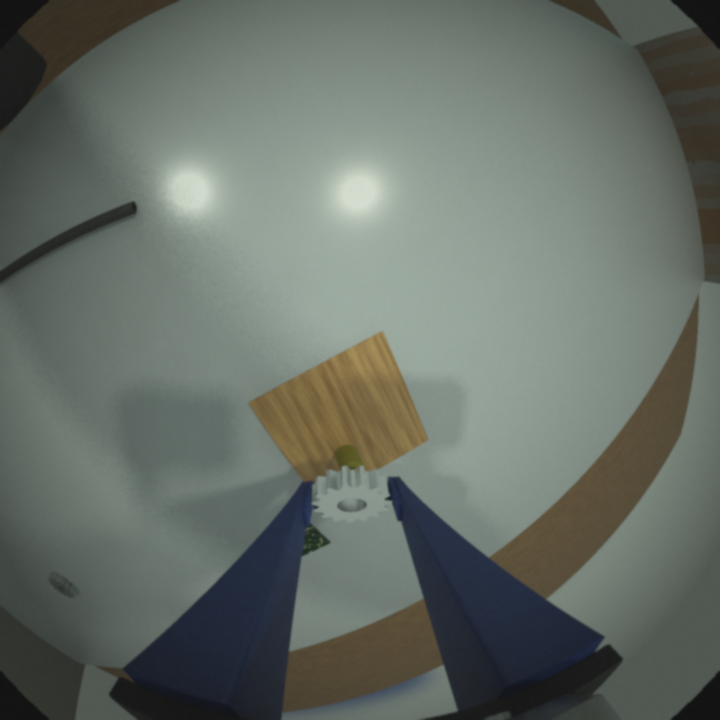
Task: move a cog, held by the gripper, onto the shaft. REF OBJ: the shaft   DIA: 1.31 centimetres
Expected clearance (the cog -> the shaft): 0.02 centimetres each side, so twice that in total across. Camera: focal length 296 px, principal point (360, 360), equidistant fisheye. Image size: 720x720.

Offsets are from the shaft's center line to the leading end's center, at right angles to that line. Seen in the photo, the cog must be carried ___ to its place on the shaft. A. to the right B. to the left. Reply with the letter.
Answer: A

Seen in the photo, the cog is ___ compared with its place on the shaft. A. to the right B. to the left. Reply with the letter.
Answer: B

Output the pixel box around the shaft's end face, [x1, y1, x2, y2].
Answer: [346, 466, 363, 480]

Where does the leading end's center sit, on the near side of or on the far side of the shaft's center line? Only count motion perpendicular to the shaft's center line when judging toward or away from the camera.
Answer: Near side

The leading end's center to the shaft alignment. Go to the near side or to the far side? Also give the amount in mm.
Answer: 3.9 mm to the far side

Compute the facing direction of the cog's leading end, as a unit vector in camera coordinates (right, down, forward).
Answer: [-0.07, -0.54, 0.84]

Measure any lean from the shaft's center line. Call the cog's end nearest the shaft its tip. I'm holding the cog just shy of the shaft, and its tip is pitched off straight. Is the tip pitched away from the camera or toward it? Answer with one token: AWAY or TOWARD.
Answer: TOWARD

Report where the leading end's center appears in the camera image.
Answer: (350, 488)

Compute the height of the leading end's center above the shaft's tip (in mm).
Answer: 14.0

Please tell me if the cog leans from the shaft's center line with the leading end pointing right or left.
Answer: Right

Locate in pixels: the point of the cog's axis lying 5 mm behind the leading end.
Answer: (351, 496)

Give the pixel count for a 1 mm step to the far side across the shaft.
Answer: 1.5

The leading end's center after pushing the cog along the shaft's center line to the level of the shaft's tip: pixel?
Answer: (344, 471)

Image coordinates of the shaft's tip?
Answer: (354, 473)
